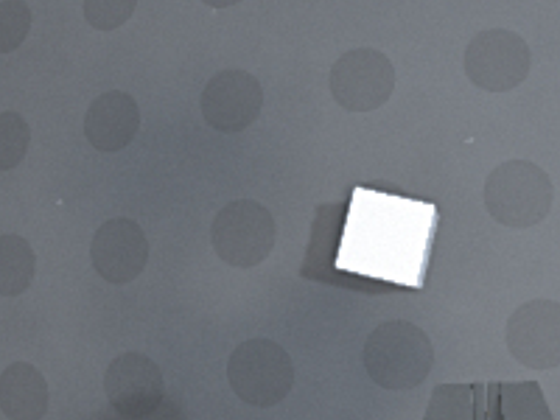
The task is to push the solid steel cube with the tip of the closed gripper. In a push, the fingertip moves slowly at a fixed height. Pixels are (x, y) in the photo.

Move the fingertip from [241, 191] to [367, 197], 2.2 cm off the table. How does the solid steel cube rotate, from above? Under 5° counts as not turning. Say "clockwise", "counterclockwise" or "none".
clockwise
